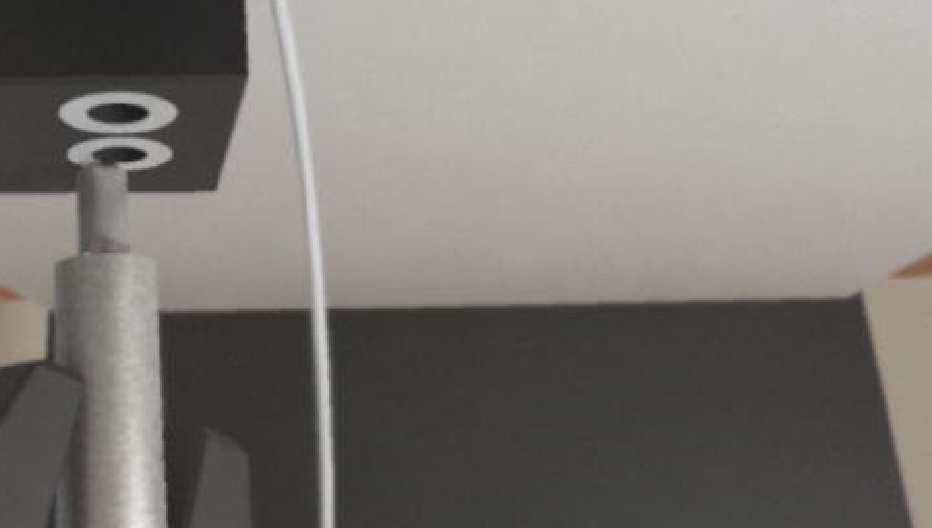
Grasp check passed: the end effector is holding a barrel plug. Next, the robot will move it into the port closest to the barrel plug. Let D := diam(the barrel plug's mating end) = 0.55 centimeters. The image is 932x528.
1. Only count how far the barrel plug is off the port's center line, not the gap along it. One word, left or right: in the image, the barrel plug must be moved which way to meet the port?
right

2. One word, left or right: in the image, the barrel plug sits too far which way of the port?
left

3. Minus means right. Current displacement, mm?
2.0 mm

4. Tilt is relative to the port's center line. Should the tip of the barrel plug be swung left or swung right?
It should be swung right.

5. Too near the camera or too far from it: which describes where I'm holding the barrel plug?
Too far from it.
